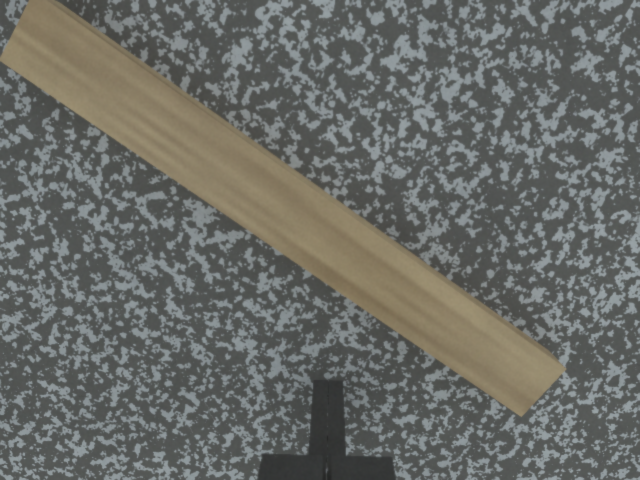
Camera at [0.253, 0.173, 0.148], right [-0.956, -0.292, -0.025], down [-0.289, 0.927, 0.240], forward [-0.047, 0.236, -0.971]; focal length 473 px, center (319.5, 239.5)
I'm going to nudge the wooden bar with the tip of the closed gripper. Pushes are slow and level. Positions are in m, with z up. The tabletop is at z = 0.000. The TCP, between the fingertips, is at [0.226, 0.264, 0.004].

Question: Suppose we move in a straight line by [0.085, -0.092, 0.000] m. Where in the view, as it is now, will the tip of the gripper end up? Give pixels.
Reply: [139, 57]

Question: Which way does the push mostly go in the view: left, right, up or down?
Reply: up

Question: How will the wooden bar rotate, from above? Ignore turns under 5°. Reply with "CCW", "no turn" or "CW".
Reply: CW

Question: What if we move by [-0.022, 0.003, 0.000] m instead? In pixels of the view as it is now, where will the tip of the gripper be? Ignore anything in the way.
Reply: [384, 430]

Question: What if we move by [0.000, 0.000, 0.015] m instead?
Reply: [327, 435]

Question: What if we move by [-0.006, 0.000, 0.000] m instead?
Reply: [343, 409]
